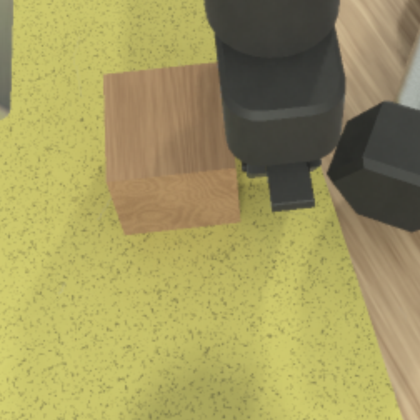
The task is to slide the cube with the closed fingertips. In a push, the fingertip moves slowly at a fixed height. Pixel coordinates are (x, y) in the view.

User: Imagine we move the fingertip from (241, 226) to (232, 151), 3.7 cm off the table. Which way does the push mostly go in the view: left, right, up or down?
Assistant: up

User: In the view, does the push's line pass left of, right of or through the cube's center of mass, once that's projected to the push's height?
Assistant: Right of it

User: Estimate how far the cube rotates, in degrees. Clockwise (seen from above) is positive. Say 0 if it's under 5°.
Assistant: -31
